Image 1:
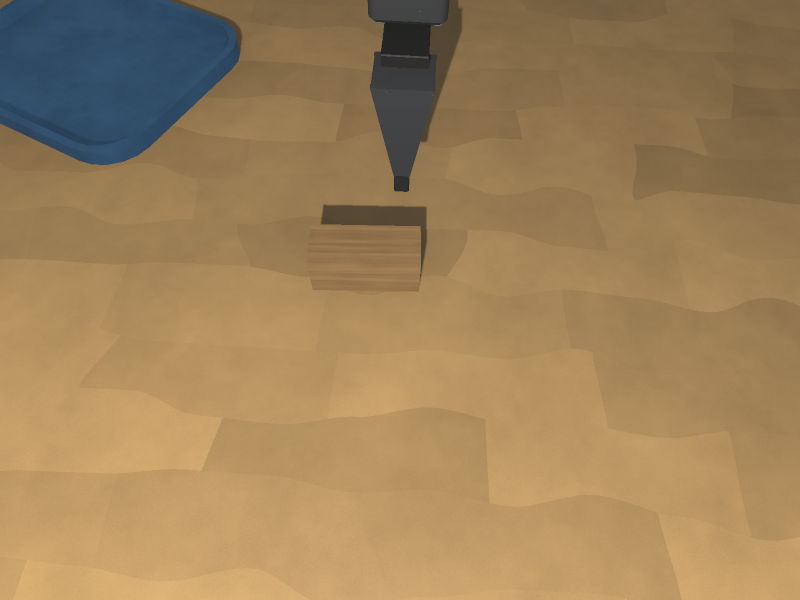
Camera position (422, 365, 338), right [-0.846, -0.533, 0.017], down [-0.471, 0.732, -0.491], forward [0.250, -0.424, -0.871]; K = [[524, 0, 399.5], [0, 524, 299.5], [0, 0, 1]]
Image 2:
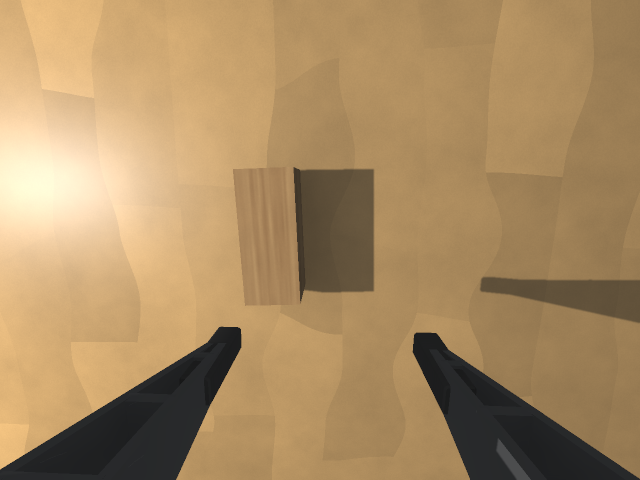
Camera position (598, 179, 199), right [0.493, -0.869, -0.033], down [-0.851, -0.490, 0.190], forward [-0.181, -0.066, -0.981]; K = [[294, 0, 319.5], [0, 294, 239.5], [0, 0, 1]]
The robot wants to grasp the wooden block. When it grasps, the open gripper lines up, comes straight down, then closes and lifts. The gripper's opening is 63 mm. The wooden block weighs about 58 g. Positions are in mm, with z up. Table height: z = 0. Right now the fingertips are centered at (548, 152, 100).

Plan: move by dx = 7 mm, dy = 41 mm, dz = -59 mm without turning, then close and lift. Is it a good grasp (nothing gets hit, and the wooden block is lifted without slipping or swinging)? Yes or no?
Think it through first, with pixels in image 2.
Open fingertips: (212, 238) and (326, 240)
Their height above the table: 41 mm
Way in: clear.
Between the pads: nothing. They close 4 mm short of it.
Answer: No
